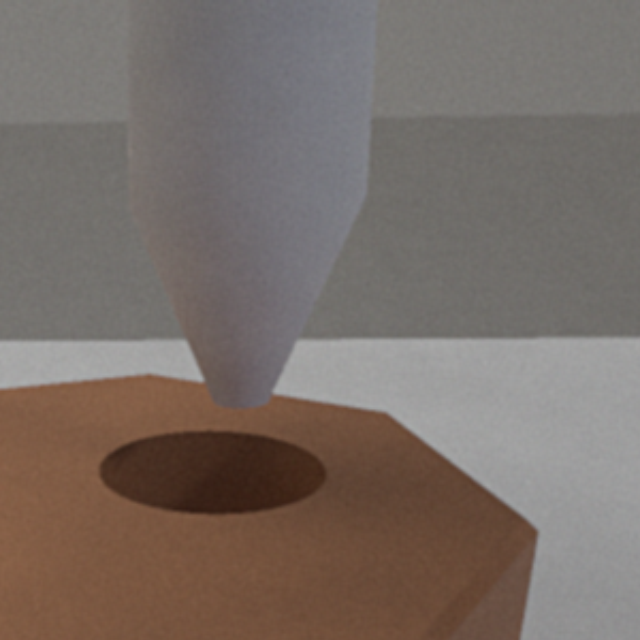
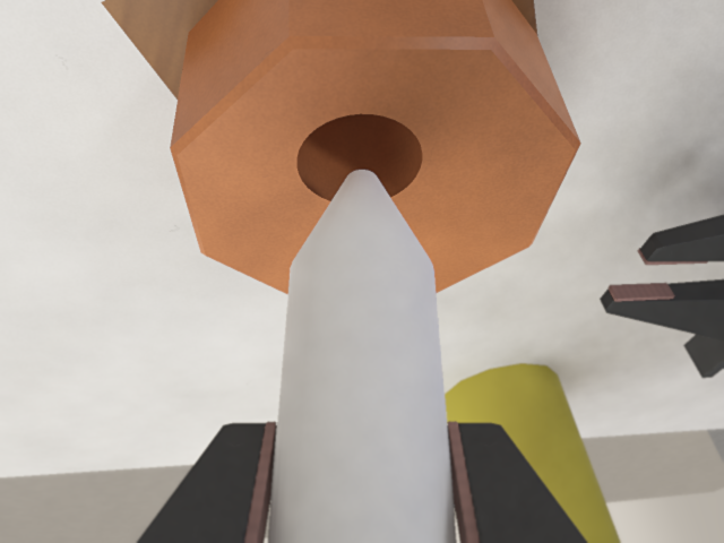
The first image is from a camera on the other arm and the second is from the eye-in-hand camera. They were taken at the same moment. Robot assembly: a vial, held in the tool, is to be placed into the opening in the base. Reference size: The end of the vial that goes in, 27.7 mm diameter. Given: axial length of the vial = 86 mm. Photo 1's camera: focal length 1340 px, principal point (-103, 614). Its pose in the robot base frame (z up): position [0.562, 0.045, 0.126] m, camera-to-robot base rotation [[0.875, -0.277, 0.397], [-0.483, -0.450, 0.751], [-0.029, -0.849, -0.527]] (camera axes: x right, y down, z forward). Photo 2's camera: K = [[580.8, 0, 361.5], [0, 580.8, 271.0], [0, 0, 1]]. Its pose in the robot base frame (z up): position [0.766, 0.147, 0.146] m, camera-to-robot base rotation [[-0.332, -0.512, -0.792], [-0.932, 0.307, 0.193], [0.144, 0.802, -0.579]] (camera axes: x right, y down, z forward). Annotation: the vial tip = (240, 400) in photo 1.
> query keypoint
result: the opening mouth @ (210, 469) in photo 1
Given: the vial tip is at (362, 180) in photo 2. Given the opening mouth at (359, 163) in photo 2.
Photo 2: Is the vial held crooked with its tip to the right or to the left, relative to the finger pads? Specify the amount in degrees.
0 degrees
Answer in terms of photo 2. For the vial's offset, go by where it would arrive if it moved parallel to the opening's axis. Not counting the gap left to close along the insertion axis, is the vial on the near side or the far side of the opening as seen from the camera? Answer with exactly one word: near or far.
near
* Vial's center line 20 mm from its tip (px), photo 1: (244, 240)
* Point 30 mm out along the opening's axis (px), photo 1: (221, 237)
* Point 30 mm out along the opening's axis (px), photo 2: (370, 270)
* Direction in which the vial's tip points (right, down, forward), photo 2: [0.00, -0.83, 0.56]
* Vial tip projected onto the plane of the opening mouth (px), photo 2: (359, 151)
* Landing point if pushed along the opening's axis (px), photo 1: (237, 465)
